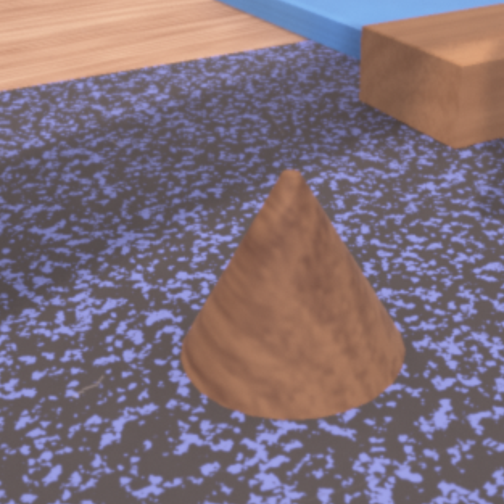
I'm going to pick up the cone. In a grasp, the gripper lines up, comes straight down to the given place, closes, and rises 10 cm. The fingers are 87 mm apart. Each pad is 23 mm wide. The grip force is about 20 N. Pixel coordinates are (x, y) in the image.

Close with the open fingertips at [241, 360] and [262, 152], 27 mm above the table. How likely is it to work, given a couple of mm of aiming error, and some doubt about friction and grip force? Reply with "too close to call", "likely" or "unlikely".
too close to call
